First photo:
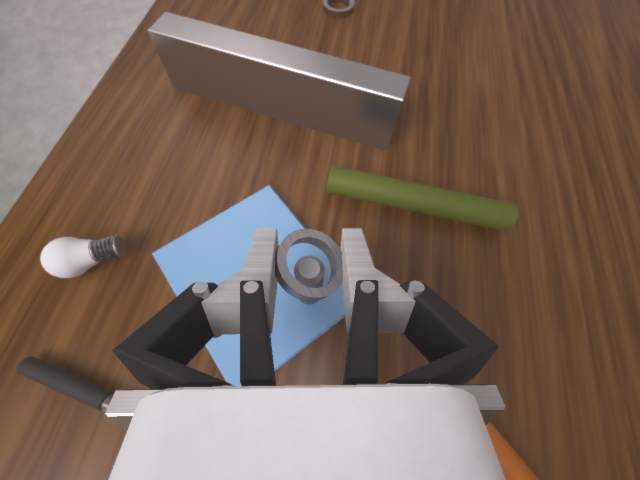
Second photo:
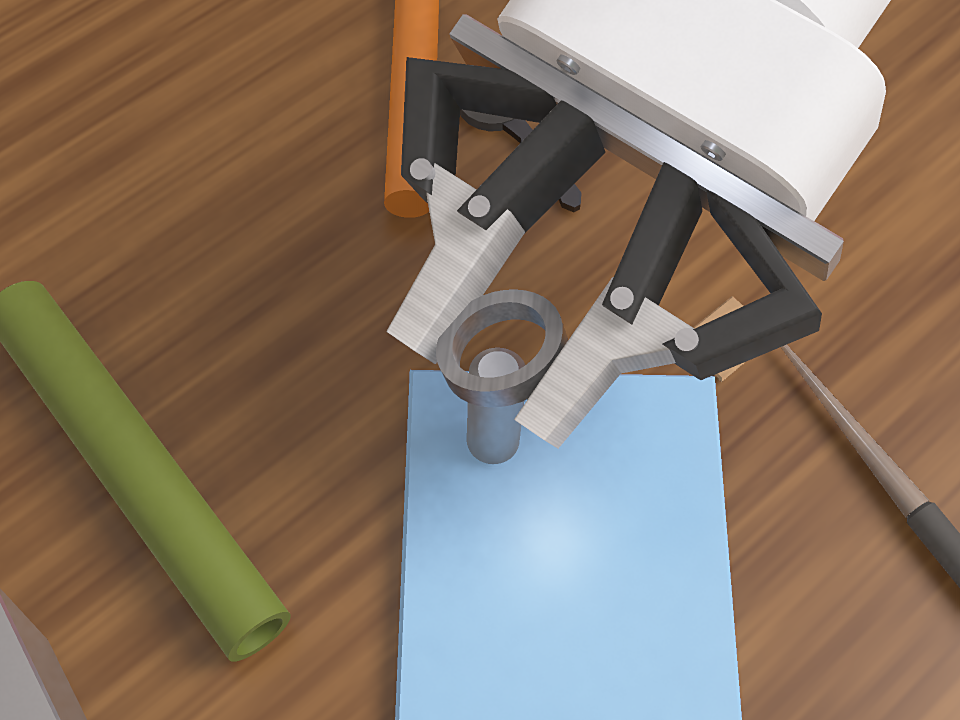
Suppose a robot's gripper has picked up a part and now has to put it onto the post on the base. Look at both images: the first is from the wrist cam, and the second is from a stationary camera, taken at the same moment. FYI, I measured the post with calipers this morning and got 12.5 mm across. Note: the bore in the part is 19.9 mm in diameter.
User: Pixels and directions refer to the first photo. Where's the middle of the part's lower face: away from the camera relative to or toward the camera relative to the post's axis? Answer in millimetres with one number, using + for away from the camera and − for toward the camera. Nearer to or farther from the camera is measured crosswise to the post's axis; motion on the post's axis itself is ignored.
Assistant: -1.2
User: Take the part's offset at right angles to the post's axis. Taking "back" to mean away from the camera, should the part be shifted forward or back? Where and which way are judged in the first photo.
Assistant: back
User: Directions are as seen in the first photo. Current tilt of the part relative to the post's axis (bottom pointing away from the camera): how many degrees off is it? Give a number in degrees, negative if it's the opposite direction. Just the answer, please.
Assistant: -1
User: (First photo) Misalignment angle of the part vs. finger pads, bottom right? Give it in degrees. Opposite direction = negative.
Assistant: -21
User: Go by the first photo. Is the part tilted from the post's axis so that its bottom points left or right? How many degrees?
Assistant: 21° left
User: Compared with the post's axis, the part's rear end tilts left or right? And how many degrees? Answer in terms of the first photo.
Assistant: 21° right
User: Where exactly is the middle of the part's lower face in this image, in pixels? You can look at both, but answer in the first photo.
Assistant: (307, 266)
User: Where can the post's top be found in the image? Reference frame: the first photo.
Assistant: (309, 268)
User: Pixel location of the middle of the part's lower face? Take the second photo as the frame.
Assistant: (505, 356)
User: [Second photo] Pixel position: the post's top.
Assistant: (498, 369)
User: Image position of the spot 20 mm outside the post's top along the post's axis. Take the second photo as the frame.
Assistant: (501, 322)
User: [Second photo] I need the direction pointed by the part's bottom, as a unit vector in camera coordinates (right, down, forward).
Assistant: [0.28, 0.62, 0.73]
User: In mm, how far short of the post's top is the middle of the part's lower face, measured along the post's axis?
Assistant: 4.9 mm
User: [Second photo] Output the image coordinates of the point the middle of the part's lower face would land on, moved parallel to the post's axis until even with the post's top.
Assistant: (504, 367)
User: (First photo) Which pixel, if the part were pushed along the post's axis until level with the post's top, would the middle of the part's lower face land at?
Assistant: (307, 271)
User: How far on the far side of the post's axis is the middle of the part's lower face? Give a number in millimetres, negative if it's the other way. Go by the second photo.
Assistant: 0.6
